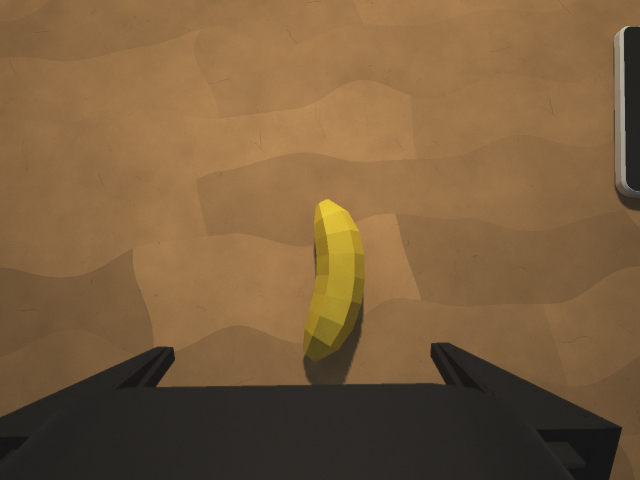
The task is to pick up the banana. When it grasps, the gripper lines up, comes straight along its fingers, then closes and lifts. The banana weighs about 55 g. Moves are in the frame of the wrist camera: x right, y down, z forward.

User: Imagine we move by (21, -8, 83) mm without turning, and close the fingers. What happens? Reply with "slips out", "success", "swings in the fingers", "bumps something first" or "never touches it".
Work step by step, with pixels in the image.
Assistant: Open fingertips: (268, 294) and (419, 292)
Their height above the table: 31 mm
Way in: clear.
Between the pads: nothing. They close 2 mm short of it.
Answer: never touches it

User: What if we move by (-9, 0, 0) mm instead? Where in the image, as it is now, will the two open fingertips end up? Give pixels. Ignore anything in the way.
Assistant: (149, 353) and (404, 349)

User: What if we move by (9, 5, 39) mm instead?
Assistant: (229, 336) and (422, 333)
